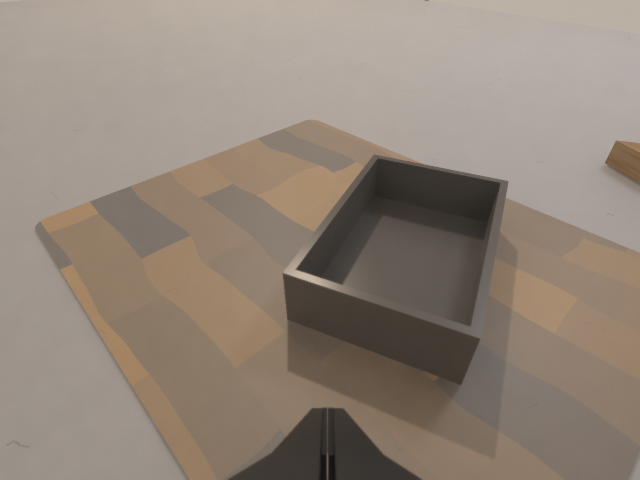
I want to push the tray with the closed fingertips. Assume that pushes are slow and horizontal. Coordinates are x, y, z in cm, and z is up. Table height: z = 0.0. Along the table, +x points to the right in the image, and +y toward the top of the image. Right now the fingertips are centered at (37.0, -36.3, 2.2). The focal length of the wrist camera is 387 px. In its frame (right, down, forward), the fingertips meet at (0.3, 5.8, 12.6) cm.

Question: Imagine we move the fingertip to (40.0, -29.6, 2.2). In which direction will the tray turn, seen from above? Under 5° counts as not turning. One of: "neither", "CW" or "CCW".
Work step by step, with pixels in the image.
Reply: The push goes from (327, 419) to (391, 275).
In the image, it goes mostly up.
The center of mass is at (406, 250). Projected to the push's height, it's at (409, 235).
The push's line passes through the center of mass.
Pushing up, through the center of mass, slides it with almost no turn.
Answer: neither

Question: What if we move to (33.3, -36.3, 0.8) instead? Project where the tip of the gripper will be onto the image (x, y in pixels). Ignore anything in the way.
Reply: (223, 438)

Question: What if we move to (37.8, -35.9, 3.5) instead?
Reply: (356, 387)
